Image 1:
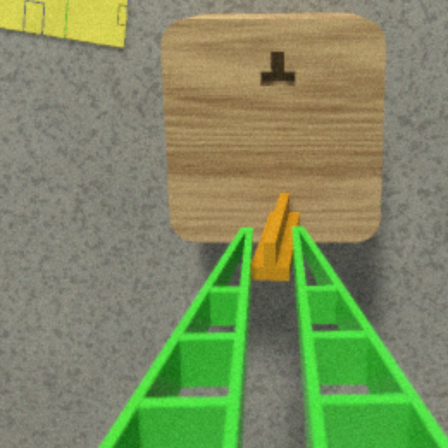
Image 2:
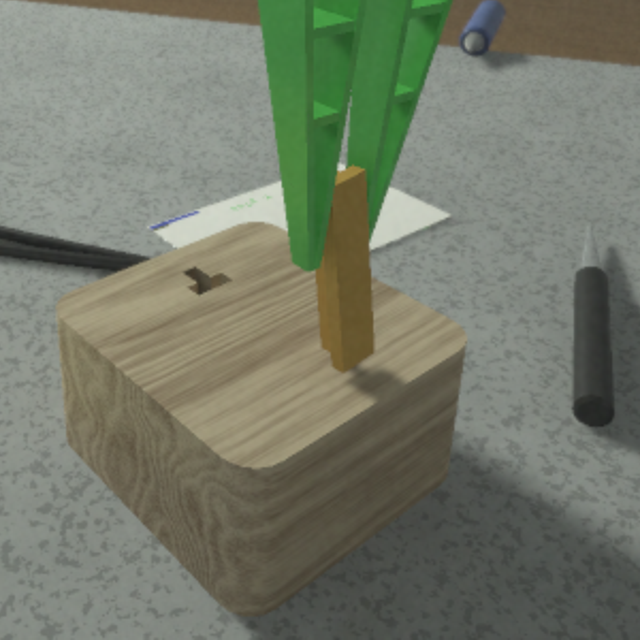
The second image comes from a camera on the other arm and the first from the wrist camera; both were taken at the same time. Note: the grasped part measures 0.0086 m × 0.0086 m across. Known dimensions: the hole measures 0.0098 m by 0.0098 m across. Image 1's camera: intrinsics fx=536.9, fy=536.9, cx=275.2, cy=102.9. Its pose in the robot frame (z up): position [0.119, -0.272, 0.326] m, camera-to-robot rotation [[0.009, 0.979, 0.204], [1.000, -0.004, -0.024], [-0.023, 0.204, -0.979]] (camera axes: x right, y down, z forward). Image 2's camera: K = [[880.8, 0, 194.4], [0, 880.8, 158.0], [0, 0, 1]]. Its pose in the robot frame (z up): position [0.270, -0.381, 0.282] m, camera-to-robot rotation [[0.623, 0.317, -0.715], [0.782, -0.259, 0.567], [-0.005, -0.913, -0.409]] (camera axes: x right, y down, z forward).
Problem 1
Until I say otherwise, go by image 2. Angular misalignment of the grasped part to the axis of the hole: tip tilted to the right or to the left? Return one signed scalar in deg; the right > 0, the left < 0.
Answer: 7
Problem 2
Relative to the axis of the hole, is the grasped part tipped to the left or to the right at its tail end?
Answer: Left
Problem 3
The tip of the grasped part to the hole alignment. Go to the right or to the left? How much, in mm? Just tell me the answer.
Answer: Left, 29 mm
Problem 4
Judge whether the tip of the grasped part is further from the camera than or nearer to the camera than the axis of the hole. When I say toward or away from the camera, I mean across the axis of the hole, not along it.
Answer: Nearer
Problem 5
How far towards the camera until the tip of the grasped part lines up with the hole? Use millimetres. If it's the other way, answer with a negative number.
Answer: -28
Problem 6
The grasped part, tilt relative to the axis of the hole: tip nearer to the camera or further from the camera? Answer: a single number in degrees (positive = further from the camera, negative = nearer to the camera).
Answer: 0
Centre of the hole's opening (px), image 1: [277, 69]
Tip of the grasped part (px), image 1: [285, 207]
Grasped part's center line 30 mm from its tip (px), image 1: [273, 247]
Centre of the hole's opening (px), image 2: [202, 278]
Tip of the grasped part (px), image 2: [342, 353]
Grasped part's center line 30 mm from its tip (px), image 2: [333, 213]
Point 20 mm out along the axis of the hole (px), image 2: [201, 197]
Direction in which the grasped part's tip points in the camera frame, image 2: [0.12, 0.91, 0.39]
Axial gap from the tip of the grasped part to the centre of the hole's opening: 2 mm
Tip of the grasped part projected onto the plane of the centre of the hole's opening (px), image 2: [341, 362]
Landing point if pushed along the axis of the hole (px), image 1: [285, 204]
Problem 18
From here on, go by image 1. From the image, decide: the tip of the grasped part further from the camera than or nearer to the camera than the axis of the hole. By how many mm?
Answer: Further, 40 mm
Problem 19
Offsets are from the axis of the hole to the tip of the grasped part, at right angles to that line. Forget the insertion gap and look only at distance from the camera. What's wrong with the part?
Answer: Too far from the camera.
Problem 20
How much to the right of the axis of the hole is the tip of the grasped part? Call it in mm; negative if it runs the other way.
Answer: 4
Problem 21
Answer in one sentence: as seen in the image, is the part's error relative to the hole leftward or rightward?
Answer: Its error is rightward.
